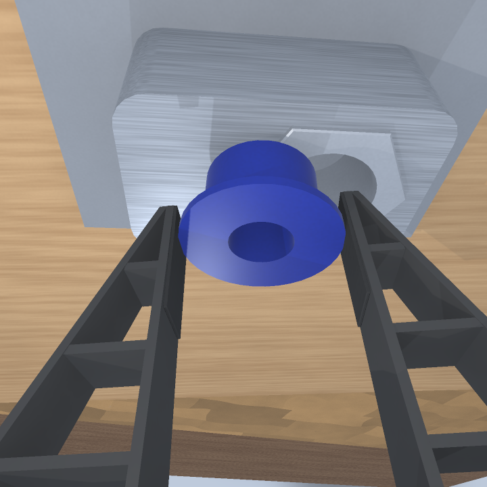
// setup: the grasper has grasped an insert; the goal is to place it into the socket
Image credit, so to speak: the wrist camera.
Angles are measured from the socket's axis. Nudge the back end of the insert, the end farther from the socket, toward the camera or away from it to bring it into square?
Toward the camera
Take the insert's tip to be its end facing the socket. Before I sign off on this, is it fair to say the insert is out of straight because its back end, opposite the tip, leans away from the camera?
Yes
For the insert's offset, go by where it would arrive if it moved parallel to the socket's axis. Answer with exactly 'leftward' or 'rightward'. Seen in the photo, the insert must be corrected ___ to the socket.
rightward
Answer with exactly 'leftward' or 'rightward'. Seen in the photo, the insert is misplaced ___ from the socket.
leftward
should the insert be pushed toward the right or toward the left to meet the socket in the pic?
toward the right
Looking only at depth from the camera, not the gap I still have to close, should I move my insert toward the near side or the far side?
Toward the far side.
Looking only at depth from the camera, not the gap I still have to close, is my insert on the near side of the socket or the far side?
It's on the near side.
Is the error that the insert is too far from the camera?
No
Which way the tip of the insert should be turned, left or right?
It should be turned to the left.
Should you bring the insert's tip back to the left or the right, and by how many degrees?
The left, 3.8°
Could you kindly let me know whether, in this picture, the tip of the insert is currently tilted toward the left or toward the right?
The tip is tilted toward the right.
